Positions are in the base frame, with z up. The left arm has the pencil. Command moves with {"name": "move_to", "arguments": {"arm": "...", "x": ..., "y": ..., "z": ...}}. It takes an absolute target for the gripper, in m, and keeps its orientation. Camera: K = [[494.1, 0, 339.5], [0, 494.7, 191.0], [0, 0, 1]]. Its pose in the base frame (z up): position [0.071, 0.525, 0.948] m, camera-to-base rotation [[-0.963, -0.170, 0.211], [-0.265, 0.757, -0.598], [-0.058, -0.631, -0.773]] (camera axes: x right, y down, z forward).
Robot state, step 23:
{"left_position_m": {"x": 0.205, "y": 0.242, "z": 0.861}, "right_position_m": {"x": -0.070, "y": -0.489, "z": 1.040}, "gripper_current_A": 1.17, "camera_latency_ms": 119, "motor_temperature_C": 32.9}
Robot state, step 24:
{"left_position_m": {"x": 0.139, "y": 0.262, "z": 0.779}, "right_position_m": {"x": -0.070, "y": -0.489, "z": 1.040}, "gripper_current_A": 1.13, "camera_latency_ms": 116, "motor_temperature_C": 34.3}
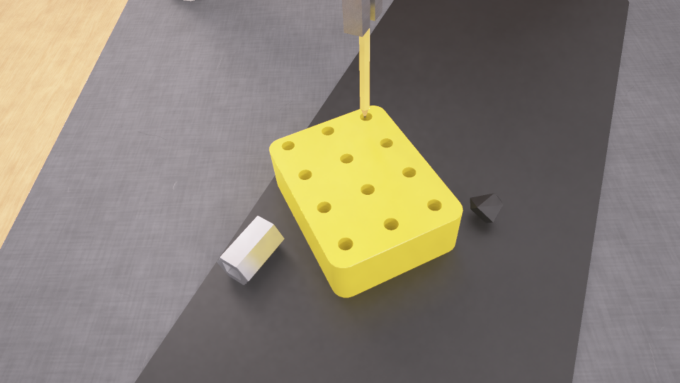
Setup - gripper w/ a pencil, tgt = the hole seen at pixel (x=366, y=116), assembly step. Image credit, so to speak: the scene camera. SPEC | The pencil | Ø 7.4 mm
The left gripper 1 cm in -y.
{"name": "move_to", "arguments": {"arm": "left", "x": 0.139, "y": 0.252, "z": 0.779}}

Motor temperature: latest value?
34.3 C
